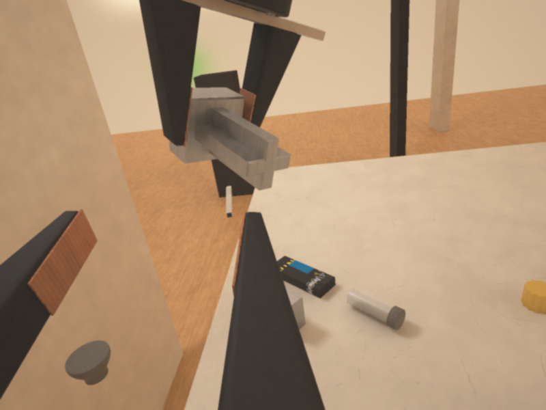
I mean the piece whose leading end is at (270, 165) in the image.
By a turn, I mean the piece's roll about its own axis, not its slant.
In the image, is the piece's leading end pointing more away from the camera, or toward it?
toward
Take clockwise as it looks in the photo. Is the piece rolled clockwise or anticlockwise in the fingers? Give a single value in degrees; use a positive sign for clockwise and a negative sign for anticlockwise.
-7
